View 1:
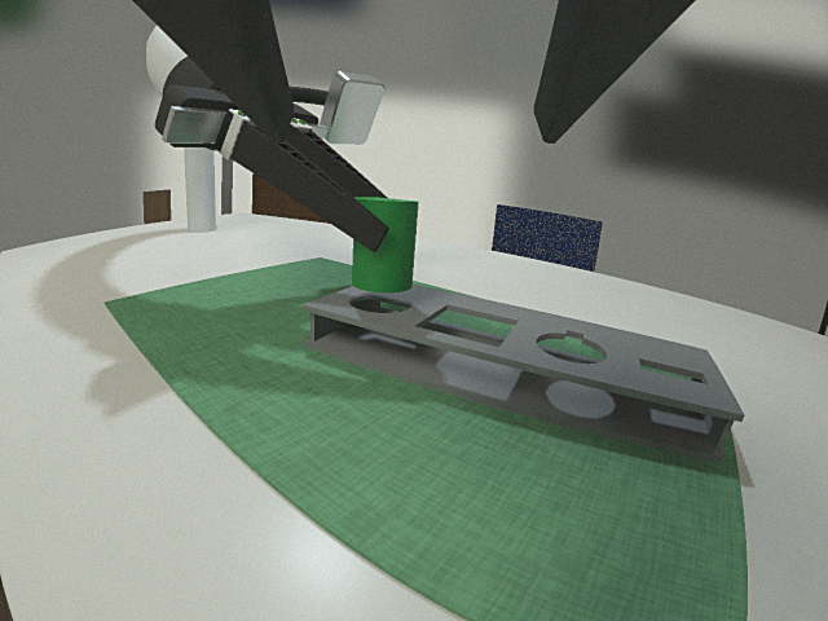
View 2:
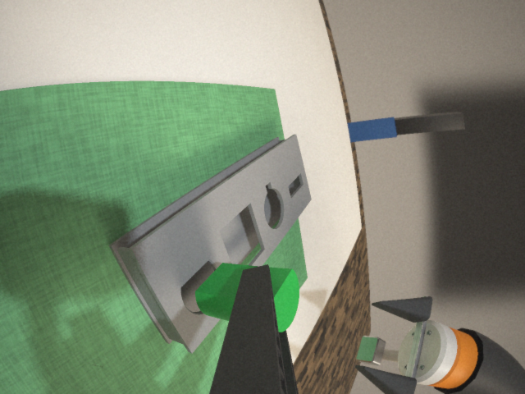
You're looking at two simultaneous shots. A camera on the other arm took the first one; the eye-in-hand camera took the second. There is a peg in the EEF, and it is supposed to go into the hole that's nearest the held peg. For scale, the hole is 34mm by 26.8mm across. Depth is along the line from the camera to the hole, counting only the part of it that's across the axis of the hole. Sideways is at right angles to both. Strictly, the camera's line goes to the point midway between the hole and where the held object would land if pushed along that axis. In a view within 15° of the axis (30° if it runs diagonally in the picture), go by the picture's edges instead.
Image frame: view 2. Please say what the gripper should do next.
It's lined up and straight, so push it straight in.
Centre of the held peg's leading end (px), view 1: [381, 284]
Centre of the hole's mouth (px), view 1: [380, 302]
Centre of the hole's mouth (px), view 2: [202, 286]
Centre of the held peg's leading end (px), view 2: [215, 288]
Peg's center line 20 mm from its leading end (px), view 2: [242, 293]
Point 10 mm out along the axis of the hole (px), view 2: [214, 288]
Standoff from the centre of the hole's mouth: 11 mm
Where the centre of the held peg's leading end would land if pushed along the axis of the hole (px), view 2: [202, 286]
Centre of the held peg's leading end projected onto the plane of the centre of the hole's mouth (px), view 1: [380, 302]
